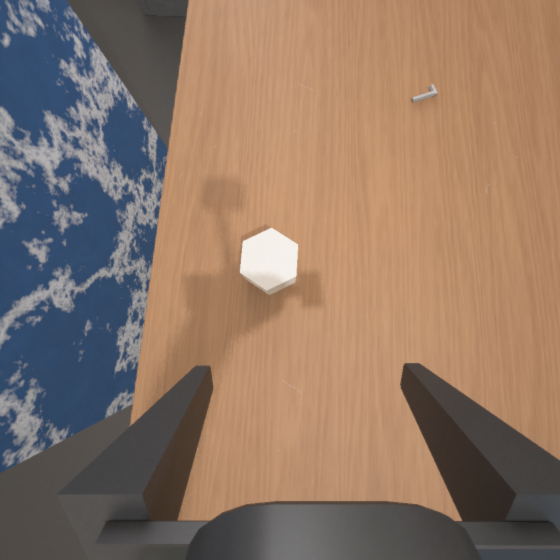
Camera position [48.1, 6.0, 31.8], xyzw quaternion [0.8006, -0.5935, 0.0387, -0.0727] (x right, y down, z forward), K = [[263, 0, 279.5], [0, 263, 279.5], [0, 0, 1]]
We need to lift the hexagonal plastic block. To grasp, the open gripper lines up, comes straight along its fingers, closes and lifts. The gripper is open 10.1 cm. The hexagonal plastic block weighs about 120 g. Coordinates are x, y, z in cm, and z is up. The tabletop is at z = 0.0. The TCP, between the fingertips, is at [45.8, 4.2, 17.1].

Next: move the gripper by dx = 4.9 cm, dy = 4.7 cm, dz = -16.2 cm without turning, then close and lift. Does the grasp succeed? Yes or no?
No

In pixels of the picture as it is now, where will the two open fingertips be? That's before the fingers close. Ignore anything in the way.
[226, 295] and [312, 294]

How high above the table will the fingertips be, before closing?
0.9 cm
